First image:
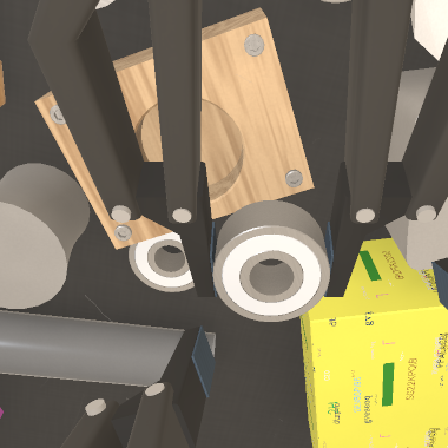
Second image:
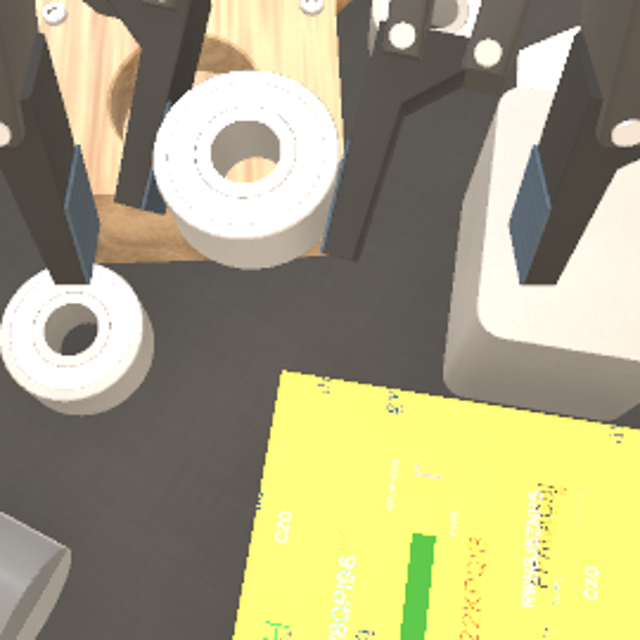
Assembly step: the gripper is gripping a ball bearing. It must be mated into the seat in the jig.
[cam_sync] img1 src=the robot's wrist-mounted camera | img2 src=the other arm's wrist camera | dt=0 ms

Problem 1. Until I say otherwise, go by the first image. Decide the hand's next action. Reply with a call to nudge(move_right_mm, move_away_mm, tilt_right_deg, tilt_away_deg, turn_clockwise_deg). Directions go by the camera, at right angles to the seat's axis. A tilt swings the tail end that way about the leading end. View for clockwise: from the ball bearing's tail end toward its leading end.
nudge(-26.3, -23.6, 2, -2, 0)
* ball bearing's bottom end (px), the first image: (270, 248)
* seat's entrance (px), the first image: (188, 154)
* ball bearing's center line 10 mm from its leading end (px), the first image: (271, 266)
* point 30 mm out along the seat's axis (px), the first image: (179, 191)
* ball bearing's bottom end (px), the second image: (255, 187)
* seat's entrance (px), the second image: (185, 97)
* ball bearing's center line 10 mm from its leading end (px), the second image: (249, 164)
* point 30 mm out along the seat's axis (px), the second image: (166, 16)
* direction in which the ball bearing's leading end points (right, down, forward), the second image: [0.08, 0.36, 0.93]
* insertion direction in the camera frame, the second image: [0.03, 0.39, 0.92]
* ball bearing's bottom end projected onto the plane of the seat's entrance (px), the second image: (259, 222)
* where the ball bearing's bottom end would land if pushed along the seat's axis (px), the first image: (267, 224)
